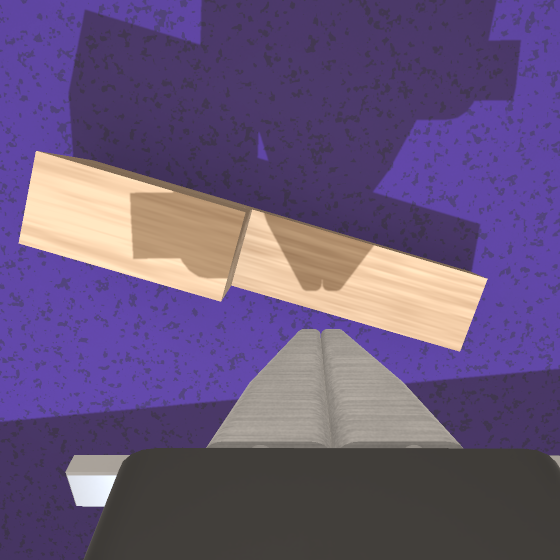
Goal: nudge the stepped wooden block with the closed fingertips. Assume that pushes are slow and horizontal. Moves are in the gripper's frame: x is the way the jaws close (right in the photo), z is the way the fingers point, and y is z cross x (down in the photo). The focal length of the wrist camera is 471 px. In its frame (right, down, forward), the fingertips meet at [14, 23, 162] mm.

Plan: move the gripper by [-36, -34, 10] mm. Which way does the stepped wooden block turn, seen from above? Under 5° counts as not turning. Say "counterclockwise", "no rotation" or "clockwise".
no rotation

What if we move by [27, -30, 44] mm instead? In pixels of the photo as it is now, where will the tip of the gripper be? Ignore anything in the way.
[382, 217]

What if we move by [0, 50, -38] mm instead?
[323, 543]

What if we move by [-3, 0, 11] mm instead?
[311, 327]

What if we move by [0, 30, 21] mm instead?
[315, 375]

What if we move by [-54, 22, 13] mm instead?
[178, 372]

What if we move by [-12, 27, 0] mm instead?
[287, 405]
